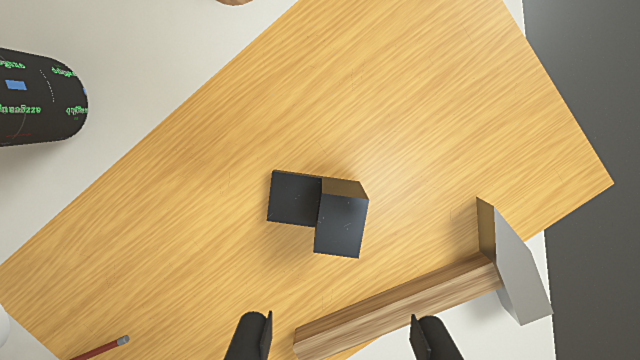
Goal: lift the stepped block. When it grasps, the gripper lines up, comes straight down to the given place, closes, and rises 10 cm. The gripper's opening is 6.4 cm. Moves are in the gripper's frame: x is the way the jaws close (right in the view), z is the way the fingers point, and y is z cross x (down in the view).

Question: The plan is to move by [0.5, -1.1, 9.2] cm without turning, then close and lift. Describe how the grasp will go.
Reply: The fingers miss it, and close on air.

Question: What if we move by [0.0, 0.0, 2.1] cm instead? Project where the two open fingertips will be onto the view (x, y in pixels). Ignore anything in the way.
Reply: [279, 296] and [398, 299]
